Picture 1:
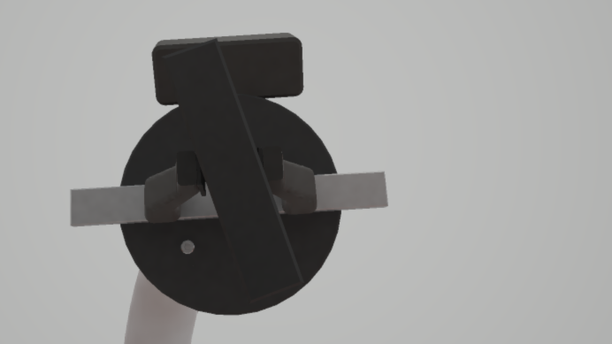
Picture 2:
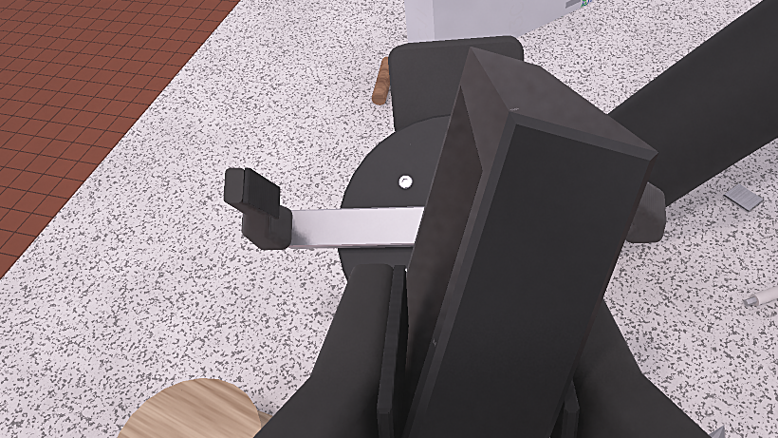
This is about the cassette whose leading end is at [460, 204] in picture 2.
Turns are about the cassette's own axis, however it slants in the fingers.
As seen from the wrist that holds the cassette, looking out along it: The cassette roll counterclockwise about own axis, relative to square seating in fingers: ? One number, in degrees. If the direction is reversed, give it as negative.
-16.5
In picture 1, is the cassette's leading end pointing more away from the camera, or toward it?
Toward
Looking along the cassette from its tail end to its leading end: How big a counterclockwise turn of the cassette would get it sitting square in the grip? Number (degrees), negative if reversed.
16.5
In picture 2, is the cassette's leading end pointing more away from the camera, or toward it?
Away
